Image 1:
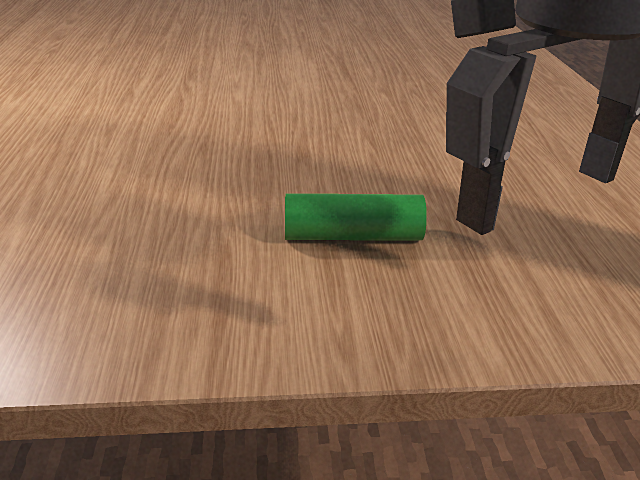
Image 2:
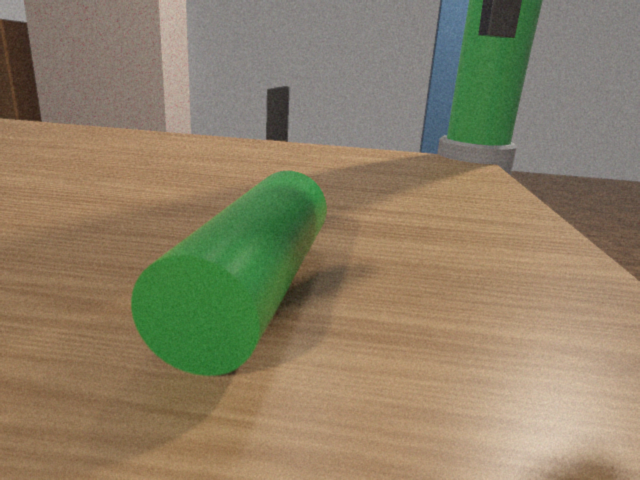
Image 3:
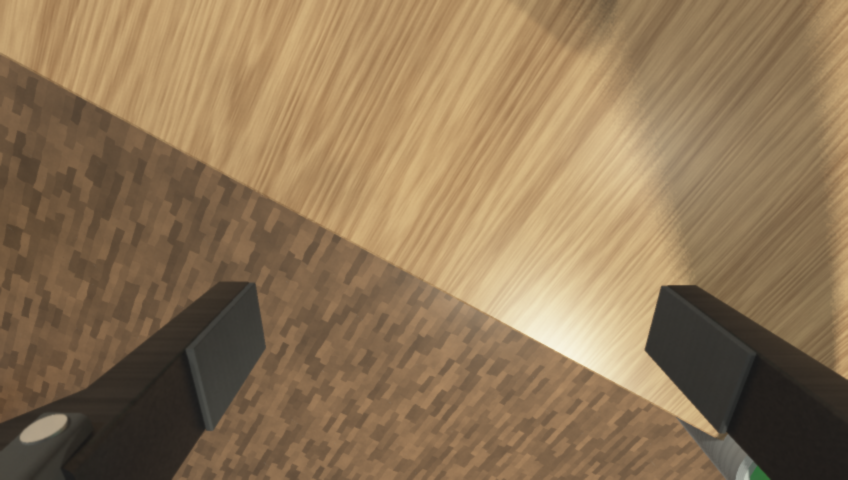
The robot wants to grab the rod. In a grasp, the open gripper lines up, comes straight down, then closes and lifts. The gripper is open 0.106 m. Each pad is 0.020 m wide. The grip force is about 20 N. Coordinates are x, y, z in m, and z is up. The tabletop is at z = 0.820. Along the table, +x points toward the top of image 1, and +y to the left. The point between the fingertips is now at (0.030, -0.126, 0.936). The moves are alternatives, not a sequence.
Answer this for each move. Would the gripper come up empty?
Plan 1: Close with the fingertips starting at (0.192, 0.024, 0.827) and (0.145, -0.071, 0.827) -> Yes
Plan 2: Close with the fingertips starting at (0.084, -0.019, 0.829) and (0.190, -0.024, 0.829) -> No
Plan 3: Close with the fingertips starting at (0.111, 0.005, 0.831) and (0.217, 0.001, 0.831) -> No
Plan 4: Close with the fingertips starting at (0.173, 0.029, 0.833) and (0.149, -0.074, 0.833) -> Yes
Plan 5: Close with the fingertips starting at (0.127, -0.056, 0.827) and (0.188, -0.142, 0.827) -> Yes
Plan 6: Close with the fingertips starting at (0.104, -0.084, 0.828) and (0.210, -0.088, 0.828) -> No
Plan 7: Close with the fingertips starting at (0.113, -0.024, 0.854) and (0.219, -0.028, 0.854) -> Yes
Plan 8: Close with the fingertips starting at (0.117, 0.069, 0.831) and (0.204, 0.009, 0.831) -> Yes
